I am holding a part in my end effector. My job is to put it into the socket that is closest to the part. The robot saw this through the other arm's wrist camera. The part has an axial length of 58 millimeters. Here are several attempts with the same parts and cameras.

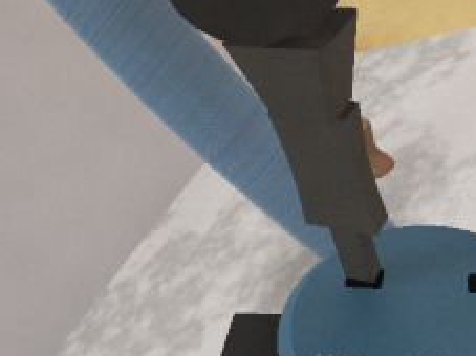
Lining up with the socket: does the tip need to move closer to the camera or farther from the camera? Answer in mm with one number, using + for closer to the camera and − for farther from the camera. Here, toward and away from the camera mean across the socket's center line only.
0.1

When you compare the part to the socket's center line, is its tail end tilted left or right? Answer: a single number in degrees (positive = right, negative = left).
-7

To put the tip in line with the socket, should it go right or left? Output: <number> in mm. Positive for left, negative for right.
-0.1

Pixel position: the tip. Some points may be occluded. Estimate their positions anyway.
x=363, y=272

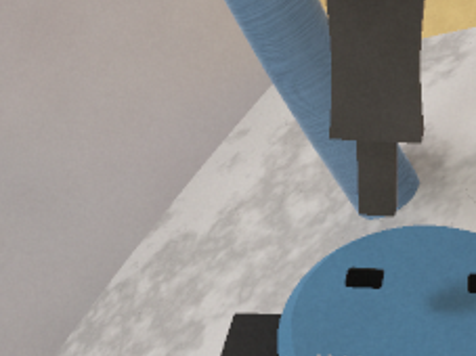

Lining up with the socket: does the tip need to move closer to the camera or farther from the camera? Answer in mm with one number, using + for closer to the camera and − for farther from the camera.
-4.3

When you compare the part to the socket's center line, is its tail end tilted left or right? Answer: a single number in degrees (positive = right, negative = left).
4

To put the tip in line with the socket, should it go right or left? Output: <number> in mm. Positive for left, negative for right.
3.0

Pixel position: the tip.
x=378, y=209
